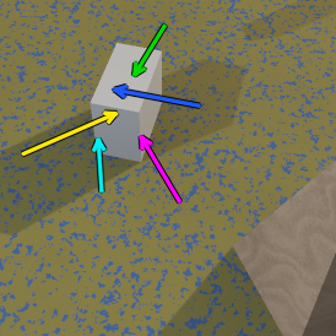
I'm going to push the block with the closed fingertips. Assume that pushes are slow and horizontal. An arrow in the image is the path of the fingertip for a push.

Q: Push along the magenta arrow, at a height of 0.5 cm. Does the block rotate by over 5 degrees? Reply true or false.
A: true
